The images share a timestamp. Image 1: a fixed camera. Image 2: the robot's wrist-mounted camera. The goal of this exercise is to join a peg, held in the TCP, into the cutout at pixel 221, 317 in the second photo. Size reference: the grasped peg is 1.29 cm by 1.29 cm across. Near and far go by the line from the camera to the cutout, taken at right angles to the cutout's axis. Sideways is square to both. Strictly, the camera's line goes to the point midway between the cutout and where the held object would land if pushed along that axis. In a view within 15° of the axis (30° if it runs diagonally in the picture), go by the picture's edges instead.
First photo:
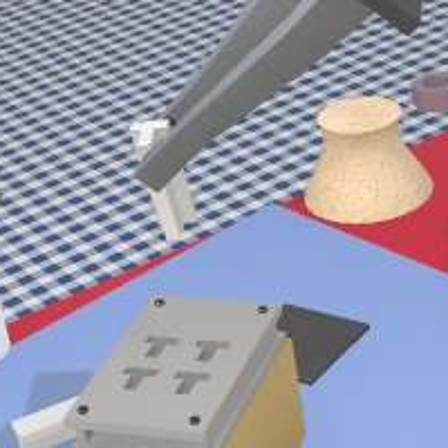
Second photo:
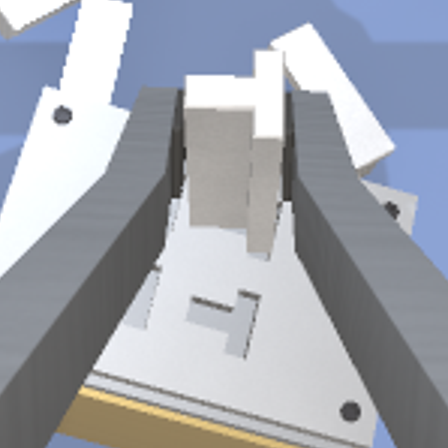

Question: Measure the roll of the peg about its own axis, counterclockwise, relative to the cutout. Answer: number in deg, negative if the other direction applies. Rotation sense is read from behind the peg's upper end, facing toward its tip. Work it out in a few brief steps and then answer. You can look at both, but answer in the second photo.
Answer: Across its tip, its midline runs from (193, 213) to (269, 215)
Matched to the cutout, that would run from (194, 206) to (268, 223)
So it's rolled about 12° counterclockwise
Answer: 12

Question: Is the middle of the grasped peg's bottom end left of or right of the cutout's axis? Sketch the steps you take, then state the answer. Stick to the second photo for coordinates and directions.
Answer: Tip at (231, 214), cutout at (221, 317)
Gap along the axis ≈ 56.4 mm
Pushed straight in, it lands at (181, 310)
Its miss has a component of 38.0 px left
Scale that way ≈ 5.09 px/mm
Offset = 38.0 / 5.09 = 7.5 mm
Answer: left

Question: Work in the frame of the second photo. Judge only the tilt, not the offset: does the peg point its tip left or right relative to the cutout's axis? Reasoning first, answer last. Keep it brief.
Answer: Tip at (231, 214)
30 mm back along its center line: (233, 130)
If it were straight, that would be at (270, 141)
The difference has a component of 37.0 px left
At about 7.34 px/mm, that's 37.0 / 7.34 = 5.0 mm
Its upper end leans asin(5.0 / 30) = 10° that way, so its tip points right
Answer: right
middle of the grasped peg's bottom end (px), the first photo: (176, 229)
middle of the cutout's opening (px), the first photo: (208, 351)
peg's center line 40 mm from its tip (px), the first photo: (148, 135)
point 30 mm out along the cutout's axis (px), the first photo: (195, 281)
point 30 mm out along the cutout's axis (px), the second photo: (249, 273)
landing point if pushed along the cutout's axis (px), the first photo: (202, 363)
